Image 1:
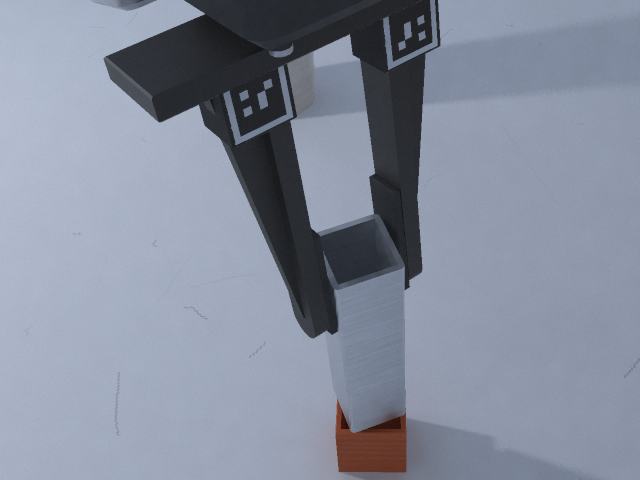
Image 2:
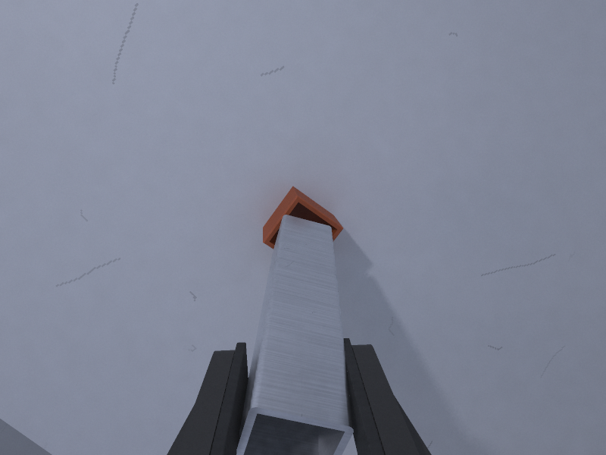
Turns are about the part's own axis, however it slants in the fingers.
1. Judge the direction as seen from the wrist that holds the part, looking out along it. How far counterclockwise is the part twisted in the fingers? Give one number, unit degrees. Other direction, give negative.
-16
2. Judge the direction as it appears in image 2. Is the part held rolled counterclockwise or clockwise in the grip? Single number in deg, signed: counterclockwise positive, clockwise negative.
-16
